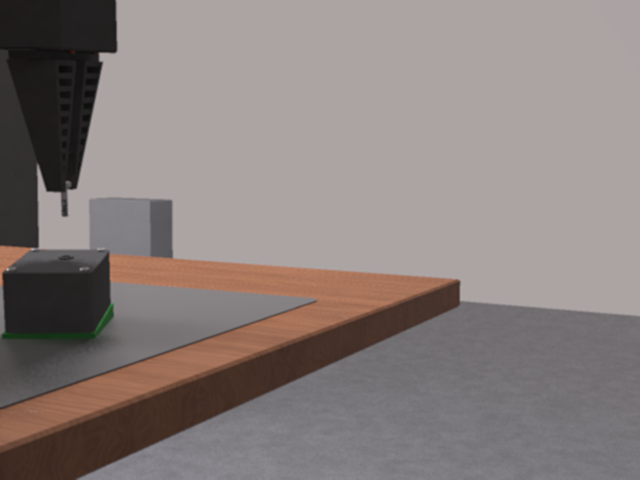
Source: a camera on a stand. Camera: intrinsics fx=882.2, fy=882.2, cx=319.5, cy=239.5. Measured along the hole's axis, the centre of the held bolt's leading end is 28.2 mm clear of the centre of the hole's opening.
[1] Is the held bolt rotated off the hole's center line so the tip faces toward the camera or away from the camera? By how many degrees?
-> Unclear from this view: probably between 26° toward and 7° away. I'd look again from closer, or from another side.
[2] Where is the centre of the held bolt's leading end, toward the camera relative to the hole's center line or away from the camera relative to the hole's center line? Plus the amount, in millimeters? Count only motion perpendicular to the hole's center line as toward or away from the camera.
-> Hard to tell from this view: somewhere between 12.0 mm toward and 3.0 mm away. I'd look again from closer, or from another side.
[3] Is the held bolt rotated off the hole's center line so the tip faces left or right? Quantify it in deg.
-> 0°
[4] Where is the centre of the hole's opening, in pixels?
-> (66, 256)
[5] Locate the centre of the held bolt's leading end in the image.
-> (64, 216)
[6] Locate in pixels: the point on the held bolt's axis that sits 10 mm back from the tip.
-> (64, 202)
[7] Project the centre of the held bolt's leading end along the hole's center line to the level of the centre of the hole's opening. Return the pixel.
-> (66, 256)
